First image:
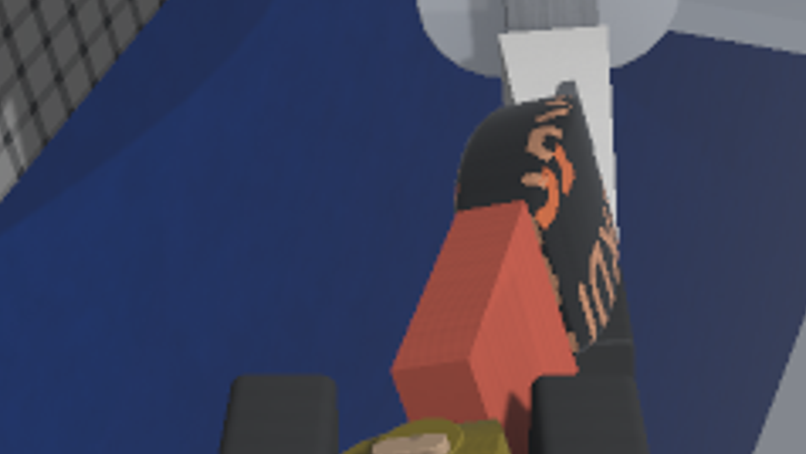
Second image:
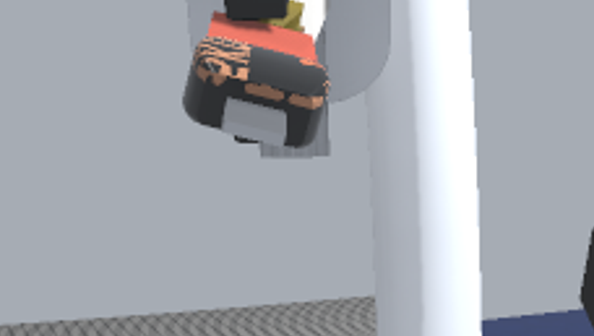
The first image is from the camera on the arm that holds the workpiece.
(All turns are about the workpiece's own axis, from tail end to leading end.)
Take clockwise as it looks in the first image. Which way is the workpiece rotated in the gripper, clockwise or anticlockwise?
anticlockwise

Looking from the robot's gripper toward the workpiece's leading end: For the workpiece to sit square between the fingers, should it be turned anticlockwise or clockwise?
clockwise
